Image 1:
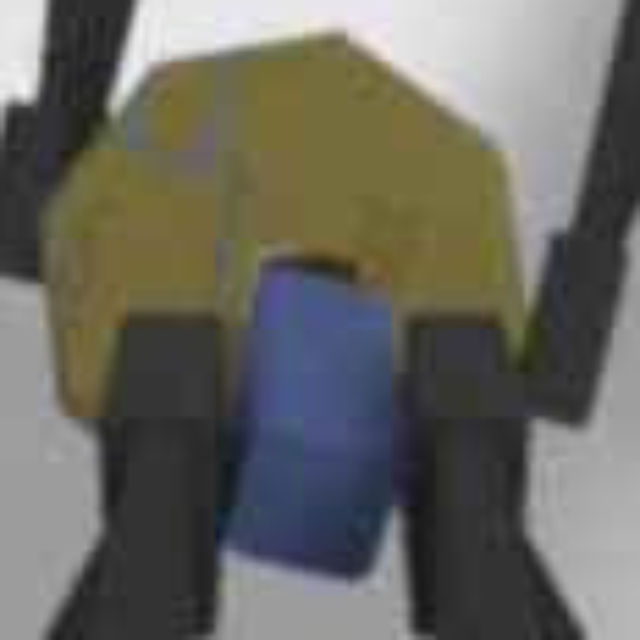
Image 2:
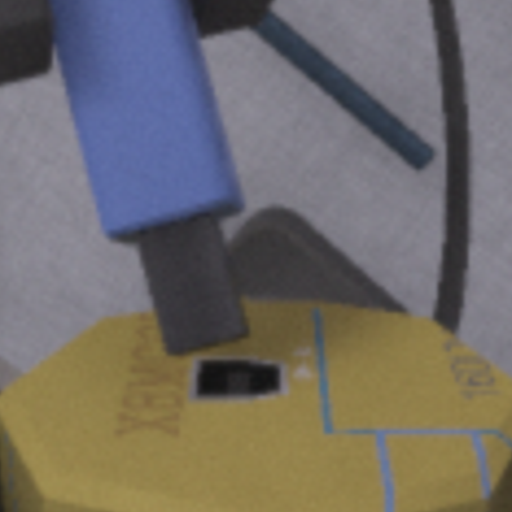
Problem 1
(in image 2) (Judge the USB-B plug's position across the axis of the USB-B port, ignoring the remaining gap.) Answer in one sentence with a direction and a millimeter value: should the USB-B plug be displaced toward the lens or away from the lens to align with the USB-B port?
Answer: It should be displaced 1.0 mm away from the lens.
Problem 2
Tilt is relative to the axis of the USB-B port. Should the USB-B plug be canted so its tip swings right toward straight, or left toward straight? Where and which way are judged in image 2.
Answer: Left
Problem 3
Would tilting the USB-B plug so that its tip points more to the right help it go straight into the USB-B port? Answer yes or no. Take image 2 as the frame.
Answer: no
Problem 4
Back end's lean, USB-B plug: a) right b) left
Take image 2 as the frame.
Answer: b
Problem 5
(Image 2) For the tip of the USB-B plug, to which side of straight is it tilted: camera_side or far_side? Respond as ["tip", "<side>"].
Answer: ["tip", "camera_side"]
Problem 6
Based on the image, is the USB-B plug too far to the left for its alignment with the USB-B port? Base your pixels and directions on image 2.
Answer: Yes
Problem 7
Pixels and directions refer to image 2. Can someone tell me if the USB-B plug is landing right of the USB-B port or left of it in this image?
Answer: It's landing left of it.
